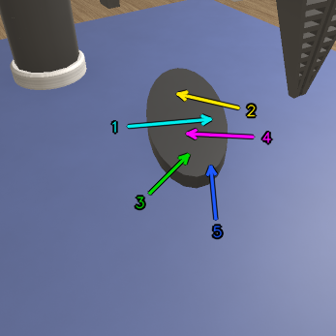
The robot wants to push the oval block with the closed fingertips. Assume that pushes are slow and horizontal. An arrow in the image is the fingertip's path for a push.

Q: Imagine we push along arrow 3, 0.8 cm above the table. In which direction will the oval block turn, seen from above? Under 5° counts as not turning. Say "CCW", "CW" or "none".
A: CCW
